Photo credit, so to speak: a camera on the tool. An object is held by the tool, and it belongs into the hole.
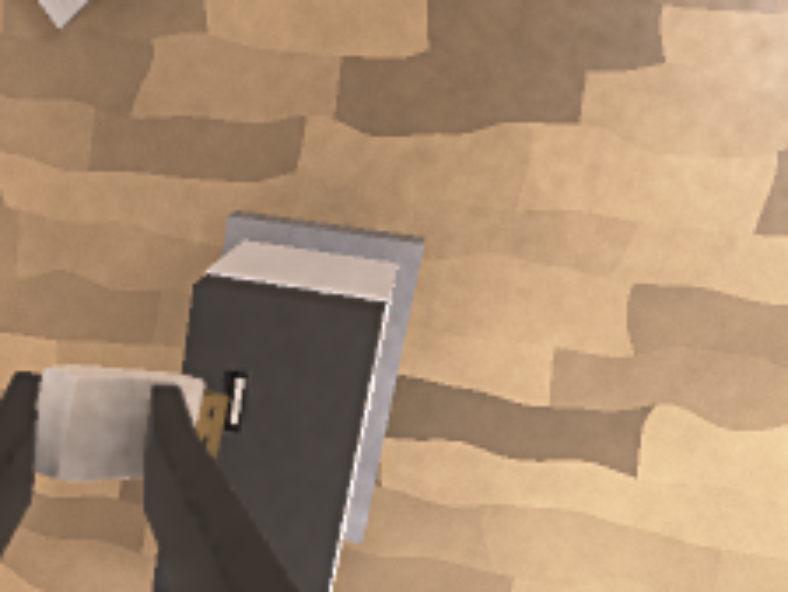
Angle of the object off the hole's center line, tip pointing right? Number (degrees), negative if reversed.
20

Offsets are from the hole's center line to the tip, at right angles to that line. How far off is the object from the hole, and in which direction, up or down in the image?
1 mm down

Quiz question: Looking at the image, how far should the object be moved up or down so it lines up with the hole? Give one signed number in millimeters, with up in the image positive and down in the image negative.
+1 mm

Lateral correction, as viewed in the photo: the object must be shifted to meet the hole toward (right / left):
Right

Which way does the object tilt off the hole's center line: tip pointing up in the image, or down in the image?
down

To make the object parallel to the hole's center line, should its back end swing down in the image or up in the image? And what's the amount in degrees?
down, 14 deg
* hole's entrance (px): (232, 401)
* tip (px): (213, 424)
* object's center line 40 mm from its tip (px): (86, 423)
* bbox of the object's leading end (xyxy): [196, 390, 230, 458]
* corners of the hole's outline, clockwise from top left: (224, 369), (248, 373), (239, 432), (215, 428)
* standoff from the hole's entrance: 12 mm
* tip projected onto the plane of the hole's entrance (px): (224, 407)
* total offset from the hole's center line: 2 mm
